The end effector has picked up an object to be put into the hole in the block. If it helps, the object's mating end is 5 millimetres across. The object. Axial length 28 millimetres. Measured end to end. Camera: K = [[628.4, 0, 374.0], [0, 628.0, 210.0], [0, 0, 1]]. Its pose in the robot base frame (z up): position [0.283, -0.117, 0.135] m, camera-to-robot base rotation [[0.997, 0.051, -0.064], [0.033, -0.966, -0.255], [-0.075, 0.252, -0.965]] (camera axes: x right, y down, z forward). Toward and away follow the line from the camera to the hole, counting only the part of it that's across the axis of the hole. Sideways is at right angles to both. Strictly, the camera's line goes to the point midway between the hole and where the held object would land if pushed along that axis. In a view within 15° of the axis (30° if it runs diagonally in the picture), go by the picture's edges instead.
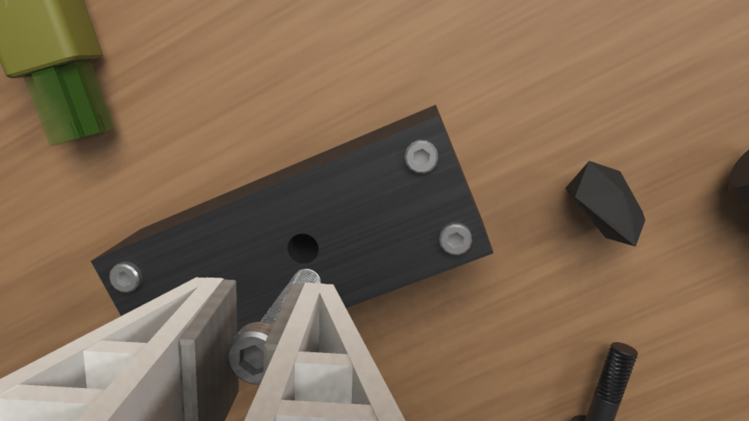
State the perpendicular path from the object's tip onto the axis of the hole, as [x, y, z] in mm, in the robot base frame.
[-2.9, 2.1, 0.0]
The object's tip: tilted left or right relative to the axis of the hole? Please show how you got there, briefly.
Tip at [307, 281]
20 mm back along its center line: [273, 332]
If it were straight, that would be at [282, 332]
The difference has a component of 8.4 px left
At about 7.01 px/mm, that's 8.4 / 7.01 = 1.2 mm
Its tail end leans asin(1.2 / 20) = 3° that way, so its tip points right
Answer: Right
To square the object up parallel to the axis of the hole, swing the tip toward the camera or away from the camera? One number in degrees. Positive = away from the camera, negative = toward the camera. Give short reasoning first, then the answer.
If it were straight, the object would be seen about 23° from end-on
It's seen about 26° from end-on
Its tail end leans 26 - 23 = 3° away from the camera, so its tip points toward the camera
Answer: +3
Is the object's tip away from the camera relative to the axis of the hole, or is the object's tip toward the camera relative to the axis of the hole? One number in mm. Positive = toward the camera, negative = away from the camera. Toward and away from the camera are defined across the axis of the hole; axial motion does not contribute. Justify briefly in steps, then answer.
Tip at [307, 281], hole at [303, 248]
Gap along the axis ≈ 11.5 mm
Pushed straight in, it lands at [318, 259]
Its miss has a component of 2.7 px away from the camera
Scale that way ≈ 4.92 px/mm
Offset = 2.7 / 4.92 = 0.5 mm
Answer: -0.5
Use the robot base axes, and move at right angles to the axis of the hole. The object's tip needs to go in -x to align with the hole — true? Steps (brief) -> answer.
Move right ≈ -3.6 mm, along [0.90, -0.44, 0.00]
Move away from the camera ≈ -0.6 mm, along [-0.44, -0.90, 0.00]
x: -3.6 × 0.9 + -0.6 × -0.44 = -3.0 mm
Answer: Yes
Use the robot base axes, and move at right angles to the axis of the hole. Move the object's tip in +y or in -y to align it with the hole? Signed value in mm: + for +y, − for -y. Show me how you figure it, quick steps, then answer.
Move right ≈ -3.6 mm, along [0.90, -0.44, 0.00]
Move away from the camera ≈ -0.6 mm, along [-0.44, -0.90, 0.00]
y: -3.6 × -0.44 + -0.6 × -0.9 = 2.1 mm
Answer: +2.1
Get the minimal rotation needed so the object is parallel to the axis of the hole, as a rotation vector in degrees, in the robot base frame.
[0, 4, 0]
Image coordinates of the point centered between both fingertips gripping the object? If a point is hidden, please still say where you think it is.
[265, 337]
